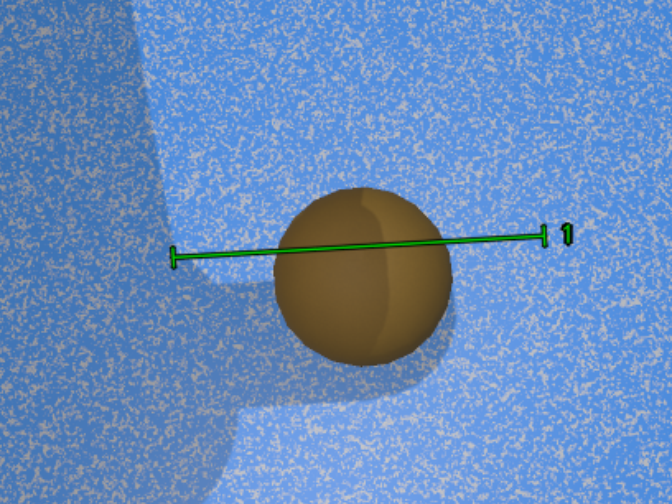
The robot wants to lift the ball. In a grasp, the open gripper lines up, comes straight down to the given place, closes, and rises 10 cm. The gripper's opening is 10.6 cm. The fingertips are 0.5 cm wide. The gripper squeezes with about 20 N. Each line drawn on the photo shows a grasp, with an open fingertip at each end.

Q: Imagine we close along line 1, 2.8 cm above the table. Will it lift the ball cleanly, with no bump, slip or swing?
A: Yes
